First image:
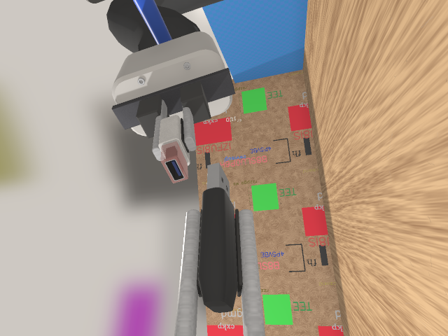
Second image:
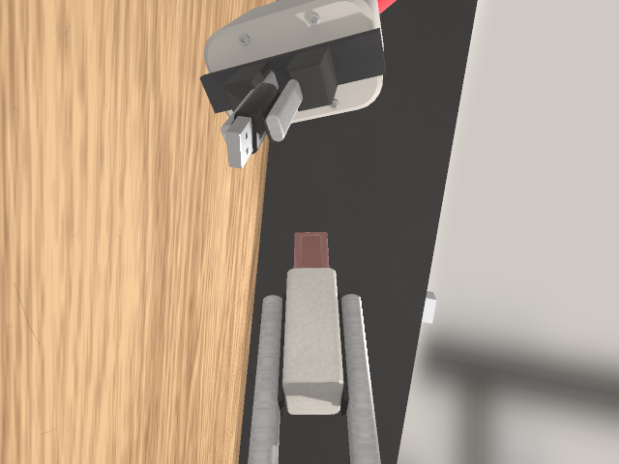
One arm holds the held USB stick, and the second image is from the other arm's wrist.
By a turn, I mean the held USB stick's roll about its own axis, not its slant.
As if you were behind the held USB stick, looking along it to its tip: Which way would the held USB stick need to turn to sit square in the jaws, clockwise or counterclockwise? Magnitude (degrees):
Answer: clockwise, 19.4°

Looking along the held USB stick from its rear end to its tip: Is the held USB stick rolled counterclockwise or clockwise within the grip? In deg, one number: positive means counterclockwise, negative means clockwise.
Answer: +19.4

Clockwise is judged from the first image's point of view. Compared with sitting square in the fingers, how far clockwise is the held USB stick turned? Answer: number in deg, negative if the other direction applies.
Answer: -19.4

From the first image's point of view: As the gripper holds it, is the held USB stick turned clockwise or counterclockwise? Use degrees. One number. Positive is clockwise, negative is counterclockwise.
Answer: -19.4
